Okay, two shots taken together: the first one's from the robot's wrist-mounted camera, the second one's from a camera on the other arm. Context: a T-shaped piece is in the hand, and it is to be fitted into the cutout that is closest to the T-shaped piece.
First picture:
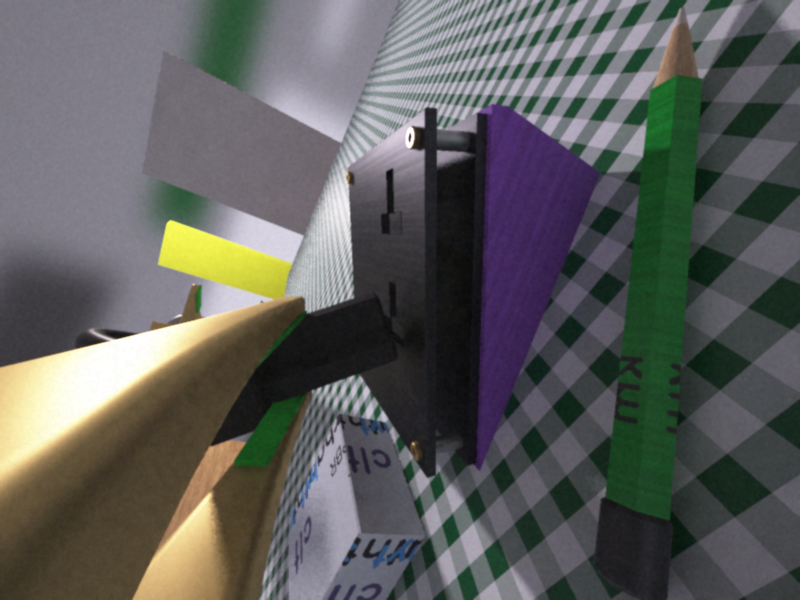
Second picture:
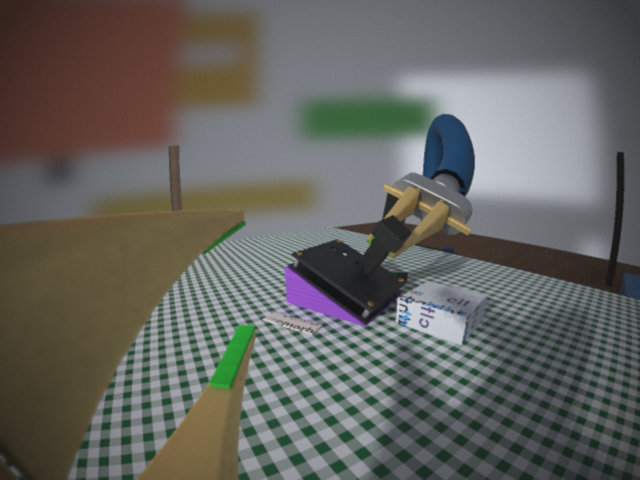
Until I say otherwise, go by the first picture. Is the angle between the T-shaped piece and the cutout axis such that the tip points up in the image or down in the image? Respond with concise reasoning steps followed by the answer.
Tip at [385, 320]
30 mm back along its center line: [294, 351]
If it were straight, that would be at [288, 332]
The difference has a component of 20.9 px down in the image
At about 3.32 px/mm, that's 20.9 / 3.32 = 6.3 mm
Its tail end leans asin(6.3 / 30) = 12° that way, so its tip points up in the image
Final answer: up

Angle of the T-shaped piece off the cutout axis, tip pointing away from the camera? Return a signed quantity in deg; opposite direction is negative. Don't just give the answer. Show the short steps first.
If it were straight, the T-shaped piece would be seen about 72° from end-on
It's seen about 86° from end-on
Its tail end leans 86 - 72 = 14° farther from the camera, so its tip points closer to the camera
Final answer: -14

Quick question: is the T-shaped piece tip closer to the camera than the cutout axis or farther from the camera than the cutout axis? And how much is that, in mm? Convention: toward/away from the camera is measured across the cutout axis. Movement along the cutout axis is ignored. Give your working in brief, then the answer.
The first picture: tip at [385, 320], cutout at [392, 311]
The second picture: tip at [367, 264], cutout at [363, 267]
Let g be the gap along the axis, d the offset away from the first picture's camera, and s the offset downward in the first picture
s ≈ 2.7 mm
In the first picture it looks 2.6 mm out along the axis: 0.94 g + 0.33 d = 2.6
In the second picture it looks 4.5 mm out along the axis: 0.89 g - 0.45 d - 0.04 s = 4.5
Solving: g = 3.8 mm, d = -2.8 mm
Final answer: closer, 2.8 mm

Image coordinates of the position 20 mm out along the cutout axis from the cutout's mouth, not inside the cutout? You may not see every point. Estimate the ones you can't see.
[333, 318]

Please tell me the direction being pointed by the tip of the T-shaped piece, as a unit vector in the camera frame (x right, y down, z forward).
[0.94, -0.31, 0.12]

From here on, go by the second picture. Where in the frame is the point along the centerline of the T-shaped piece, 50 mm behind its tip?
[391, 232]

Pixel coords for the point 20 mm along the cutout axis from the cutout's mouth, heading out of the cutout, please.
[370, 251]

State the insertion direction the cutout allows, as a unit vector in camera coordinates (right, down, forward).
[-0.28, 0.86, 0.42]

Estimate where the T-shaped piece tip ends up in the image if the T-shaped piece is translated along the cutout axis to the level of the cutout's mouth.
[366, 267]

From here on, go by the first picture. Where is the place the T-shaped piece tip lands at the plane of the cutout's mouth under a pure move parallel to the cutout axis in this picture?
[396, 319]
